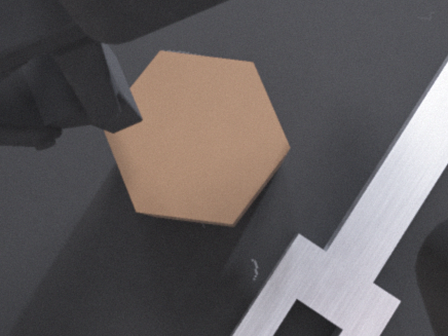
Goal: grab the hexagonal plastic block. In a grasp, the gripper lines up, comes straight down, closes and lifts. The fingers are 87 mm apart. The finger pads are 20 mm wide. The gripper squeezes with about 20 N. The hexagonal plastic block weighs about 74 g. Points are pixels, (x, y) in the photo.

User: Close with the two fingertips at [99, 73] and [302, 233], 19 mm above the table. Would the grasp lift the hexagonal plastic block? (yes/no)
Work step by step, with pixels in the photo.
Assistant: Way in: clear.
The fingers overlap it by 20 mm from their tips.
Width at the pads: 49 mm
Once gripped, the pads press on it head-on.
Weight: about 74 g
Center of mass: [200, 146], 2 mm horizontally from the middle of where it's gripped
The pads can hold that.
Answer: yes
